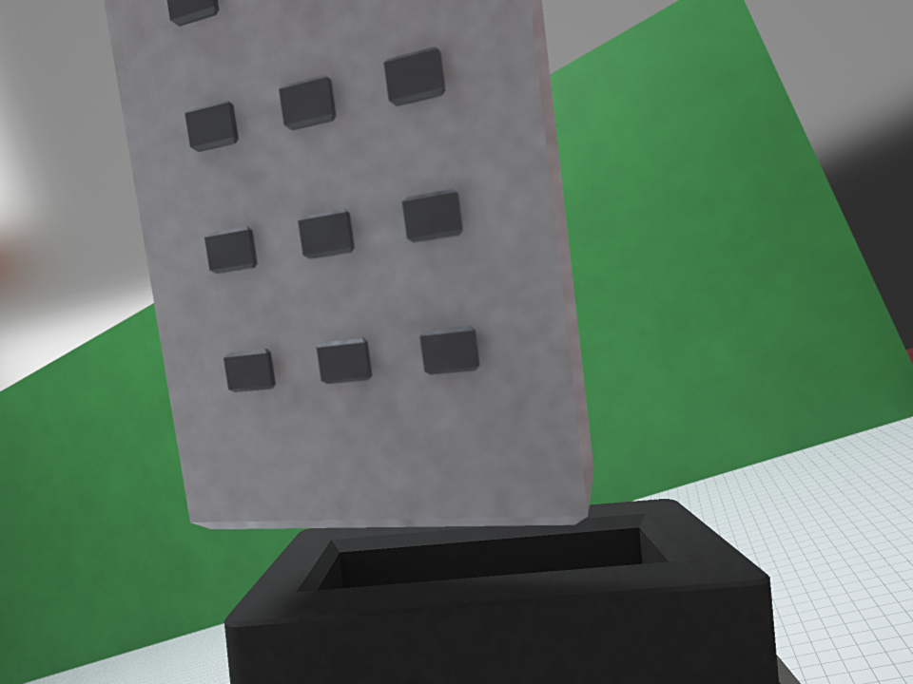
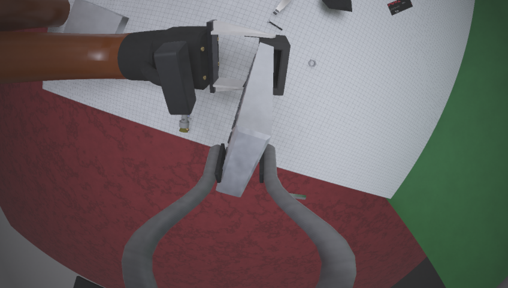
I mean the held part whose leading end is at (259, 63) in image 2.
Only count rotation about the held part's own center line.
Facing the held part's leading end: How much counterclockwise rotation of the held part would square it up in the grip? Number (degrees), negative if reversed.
-20
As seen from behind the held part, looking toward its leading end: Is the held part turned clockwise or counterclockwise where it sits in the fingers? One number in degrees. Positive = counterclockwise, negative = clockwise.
-20
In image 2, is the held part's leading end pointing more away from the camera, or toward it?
Away
